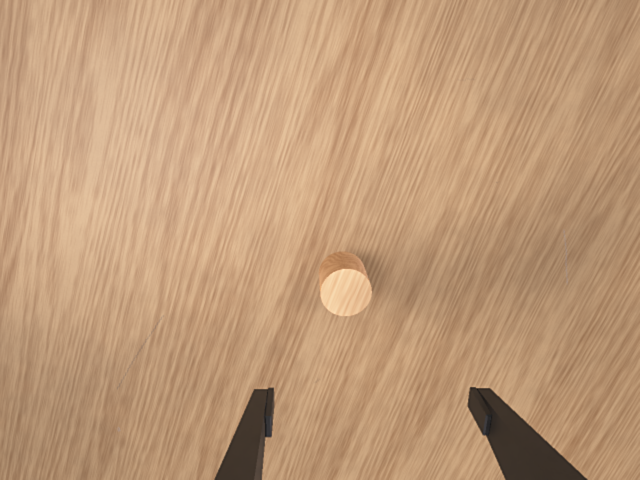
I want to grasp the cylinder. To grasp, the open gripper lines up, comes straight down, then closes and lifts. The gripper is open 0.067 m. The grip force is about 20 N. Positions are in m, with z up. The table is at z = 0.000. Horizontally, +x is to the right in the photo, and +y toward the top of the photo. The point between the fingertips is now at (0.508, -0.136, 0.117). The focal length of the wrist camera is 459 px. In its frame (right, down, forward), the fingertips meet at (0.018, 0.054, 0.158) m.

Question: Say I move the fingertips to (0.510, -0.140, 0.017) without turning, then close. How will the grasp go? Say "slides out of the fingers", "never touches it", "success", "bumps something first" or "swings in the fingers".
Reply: success

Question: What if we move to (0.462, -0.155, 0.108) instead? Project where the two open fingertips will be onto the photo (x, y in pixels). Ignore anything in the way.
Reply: (152, 429) and (334, 428)

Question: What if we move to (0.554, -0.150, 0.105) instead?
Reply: (398, 407) and (571, 406)

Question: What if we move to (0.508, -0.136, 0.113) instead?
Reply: (274, 390) and (464, 389)

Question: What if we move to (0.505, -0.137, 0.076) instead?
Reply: (272, 340) and (427, 340)

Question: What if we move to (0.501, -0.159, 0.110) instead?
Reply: (257, 438) and (436, 437)
